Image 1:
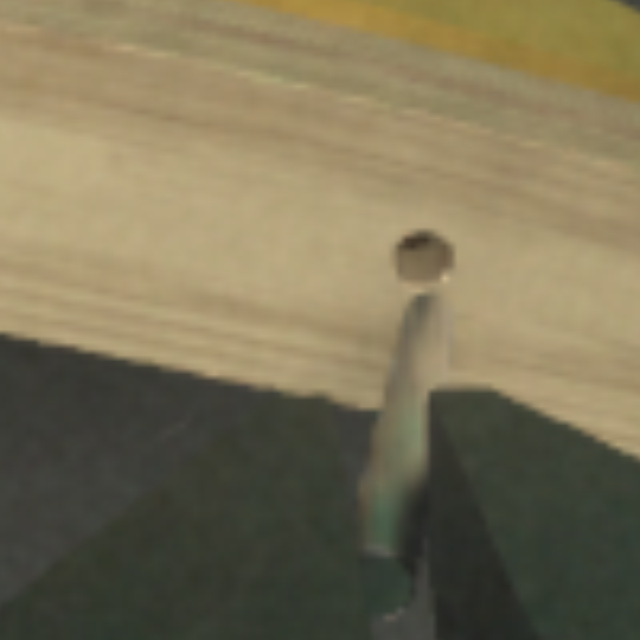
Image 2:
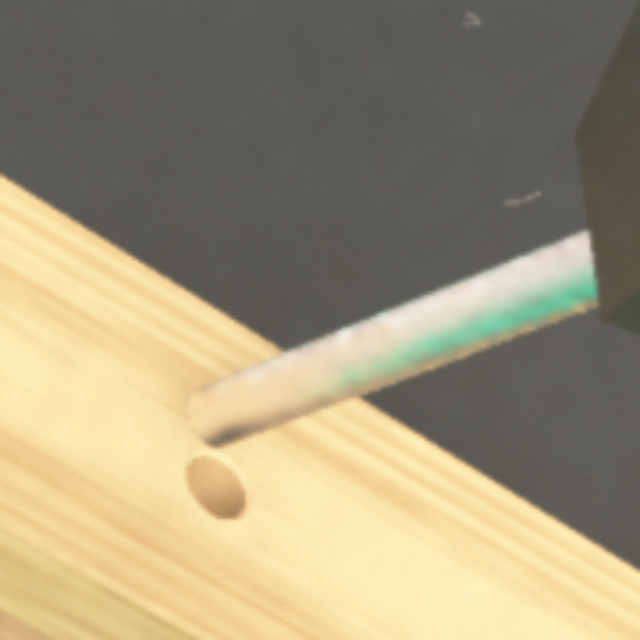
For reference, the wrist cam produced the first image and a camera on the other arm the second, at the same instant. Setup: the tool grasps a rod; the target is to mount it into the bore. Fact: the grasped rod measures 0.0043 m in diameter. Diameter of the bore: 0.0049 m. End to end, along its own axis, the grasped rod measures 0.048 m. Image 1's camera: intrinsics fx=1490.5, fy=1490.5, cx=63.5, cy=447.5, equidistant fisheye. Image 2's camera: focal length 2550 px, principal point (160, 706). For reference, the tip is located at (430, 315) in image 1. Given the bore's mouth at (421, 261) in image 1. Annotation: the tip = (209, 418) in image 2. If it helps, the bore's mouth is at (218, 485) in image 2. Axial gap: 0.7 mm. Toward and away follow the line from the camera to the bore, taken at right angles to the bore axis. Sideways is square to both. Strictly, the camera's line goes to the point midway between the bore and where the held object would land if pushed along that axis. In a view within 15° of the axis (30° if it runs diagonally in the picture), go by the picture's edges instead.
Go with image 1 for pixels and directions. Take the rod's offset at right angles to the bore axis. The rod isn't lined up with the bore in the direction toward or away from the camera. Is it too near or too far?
Too far
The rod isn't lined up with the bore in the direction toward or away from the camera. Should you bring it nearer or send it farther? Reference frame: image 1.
Nearer
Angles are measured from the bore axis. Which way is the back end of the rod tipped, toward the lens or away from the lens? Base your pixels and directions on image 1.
Toward the lens
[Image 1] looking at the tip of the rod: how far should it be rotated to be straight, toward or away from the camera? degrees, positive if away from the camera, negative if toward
-14°
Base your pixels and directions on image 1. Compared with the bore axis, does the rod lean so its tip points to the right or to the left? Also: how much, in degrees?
7 degrees right
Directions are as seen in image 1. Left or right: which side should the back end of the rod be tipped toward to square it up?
Right
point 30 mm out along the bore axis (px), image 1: (473, 471)
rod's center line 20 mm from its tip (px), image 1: (413, 400)
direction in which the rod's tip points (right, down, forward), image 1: [0.28, -0.38, 0.88]
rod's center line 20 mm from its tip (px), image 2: (441, 327)
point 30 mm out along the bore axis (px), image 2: (515, 231)
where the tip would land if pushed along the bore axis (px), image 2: (203, 423)
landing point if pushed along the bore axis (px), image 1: (429, 312)
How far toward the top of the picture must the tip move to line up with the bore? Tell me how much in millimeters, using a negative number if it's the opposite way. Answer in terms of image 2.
-3.8
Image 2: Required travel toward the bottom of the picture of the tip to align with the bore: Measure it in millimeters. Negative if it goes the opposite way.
3.8
